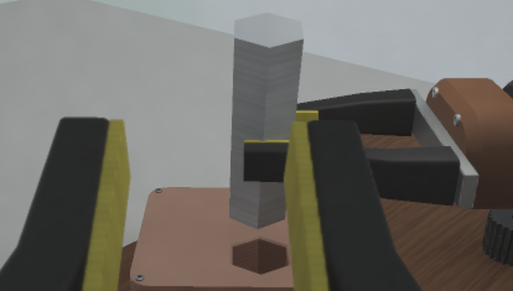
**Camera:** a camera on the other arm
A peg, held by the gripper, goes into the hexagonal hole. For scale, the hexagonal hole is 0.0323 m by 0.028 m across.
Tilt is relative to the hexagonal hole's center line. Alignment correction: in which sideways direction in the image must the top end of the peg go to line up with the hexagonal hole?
Left
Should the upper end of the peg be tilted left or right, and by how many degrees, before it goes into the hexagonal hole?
Left, 2 degrees
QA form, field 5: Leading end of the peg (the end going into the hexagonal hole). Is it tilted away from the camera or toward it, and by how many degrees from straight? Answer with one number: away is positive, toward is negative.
12°
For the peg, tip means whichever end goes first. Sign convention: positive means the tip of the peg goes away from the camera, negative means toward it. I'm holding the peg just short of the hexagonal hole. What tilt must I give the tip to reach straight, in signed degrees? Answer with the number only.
-12
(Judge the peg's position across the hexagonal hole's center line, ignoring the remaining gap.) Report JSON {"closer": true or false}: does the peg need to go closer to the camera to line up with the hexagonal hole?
{"closer": true}
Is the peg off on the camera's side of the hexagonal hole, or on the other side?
the other side
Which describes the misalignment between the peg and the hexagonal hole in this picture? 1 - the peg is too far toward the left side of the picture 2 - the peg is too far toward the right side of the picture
1
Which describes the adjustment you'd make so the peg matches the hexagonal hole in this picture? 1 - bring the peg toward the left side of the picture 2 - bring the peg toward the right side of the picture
2
